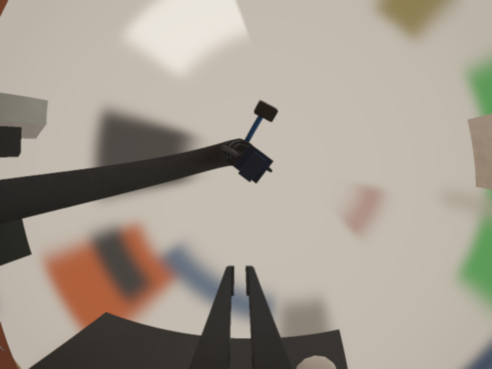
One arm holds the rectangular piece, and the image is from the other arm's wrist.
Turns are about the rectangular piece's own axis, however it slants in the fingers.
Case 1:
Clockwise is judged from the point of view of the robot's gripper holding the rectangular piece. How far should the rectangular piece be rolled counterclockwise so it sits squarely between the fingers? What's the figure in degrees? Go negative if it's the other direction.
-12
